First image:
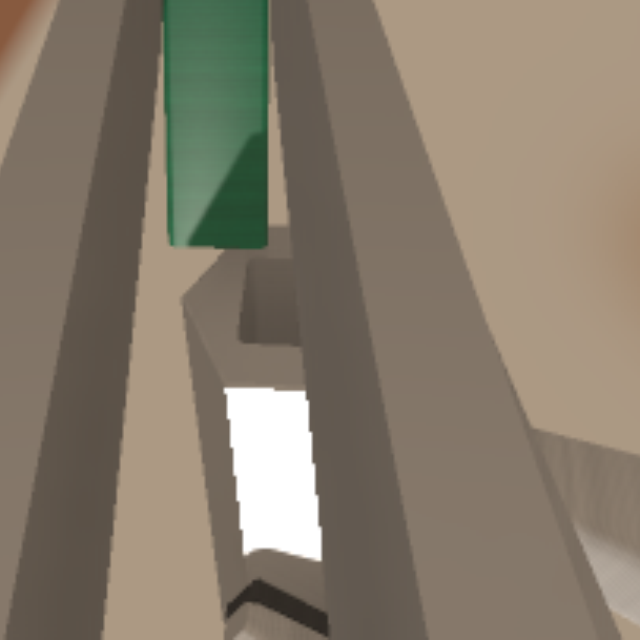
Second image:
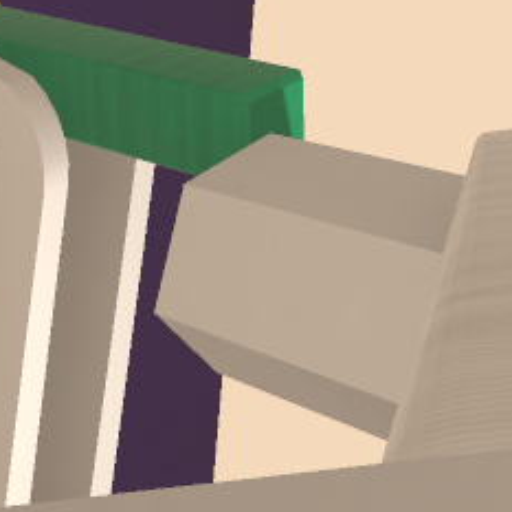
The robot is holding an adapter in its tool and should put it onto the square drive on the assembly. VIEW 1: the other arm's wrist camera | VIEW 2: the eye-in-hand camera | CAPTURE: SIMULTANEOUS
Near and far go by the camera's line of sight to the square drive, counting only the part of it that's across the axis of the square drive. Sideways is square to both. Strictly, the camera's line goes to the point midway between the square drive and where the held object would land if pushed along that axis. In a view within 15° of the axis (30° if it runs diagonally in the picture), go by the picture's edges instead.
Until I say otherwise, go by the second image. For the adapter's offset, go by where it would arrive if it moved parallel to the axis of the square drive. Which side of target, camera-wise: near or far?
Near.
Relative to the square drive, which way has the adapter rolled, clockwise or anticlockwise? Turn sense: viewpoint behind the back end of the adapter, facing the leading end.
anticlockwise
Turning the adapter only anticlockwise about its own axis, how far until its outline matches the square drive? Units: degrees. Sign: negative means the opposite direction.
-6
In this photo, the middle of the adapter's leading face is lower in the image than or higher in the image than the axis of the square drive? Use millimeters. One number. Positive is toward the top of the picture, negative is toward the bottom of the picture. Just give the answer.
-11
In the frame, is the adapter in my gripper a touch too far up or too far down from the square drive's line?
down
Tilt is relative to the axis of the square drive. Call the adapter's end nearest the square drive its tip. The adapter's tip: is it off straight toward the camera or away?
Away, by 5°.
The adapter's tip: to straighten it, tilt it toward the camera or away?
Toward, by 5°.
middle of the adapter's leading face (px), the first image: (295, 300)
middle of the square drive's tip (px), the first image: (219, 219)
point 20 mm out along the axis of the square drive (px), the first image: (220, 372)
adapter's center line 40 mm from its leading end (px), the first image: (317, 577)
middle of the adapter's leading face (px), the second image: (242, 249)
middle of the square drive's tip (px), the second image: (278, 129)
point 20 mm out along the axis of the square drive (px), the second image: (453, 172)
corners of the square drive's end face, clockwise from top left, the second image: (249, 102), (303, 77), (305, 154), (252, 183)
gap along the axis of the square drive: 1 mm
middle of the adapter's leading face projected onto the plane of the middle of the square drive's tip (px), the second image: (230, 245)
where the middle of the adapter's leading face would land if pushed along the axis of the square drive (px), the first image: (295, 288)
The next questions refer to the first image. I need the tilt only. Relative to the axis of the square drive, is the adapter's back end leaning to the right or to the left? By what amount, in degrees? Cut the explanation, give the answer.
right, 4°
